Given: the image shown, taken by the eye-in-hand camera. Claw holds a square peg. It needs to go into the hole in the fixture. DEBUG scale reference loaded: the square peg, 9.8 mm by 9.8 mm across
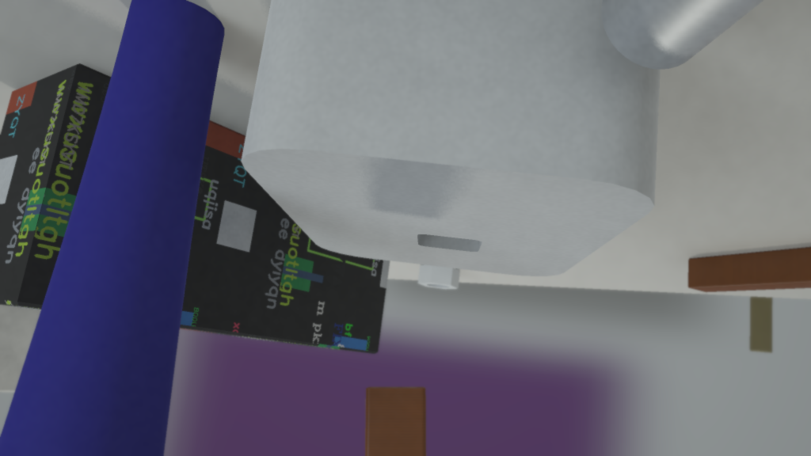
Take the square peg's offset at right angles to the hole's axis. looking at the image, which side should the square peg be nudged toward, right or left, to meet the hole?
right
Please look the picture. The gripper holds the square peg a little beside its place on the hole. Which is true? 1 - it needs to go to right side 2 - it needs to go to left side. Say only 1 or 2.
1
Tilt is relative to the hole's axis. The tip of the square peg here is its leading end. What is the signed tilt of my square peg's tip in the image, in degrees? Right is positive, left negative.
-7.1°
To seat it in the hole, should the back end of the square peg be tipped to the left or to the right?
left
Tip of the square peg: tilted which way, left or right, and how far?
7.1° to the left
